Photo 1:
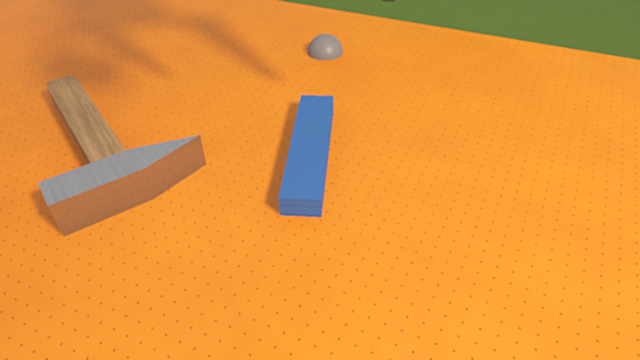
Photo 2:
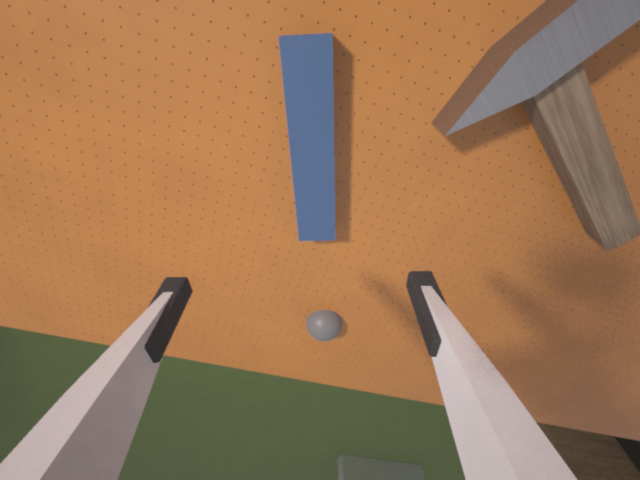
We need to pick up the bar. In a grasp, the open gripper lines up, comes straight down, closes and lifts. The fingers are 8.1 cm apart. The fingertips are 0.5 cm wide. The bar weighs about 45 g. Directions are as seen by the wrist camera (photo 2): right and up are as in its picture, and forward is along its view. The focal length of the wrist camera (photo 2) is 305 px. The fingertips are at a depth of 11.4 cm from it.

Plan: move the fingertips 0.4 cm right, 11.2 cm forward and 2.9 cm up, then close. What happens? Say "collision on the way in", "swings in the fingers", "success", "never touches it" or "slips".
success
